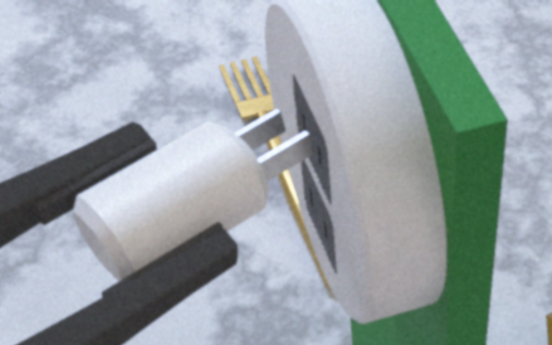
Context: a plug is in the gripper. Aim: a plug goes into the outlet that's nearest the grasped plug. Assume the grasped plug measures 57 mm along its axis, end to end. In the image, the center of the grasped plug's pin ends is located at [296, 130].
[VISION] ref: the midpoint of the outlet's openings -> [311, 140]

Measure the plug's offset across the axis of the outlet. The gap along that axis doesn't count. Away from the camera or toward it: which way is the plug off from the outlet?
toward
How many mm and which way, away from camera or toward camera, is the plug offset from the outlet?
5 mm toward the camera.
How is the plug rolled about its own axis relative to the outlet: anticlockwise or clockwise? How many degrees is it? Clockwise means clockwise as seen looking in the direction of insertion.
8° anticlockwise
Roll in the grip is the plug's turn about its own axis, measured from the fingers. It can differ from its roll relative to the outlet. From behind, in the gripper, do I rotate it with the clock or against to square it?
with
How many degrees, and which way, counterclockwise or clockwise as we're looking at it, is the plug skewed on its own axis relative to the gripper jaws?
23 degrees counterclockwise
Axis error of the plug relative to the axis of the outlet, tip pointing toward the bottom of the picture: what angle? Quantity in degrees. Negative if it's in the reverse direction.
-15
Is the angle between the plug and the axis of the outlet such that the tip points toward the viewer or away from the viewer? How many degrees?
11° away
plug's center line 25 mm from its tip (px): [212, 179]
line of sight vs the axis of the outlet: 80°
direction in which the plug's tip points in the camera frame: [0.77, -0.55, 0.33]
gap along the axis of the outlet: 4 mm
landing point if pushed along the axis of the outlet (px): [311, 126]
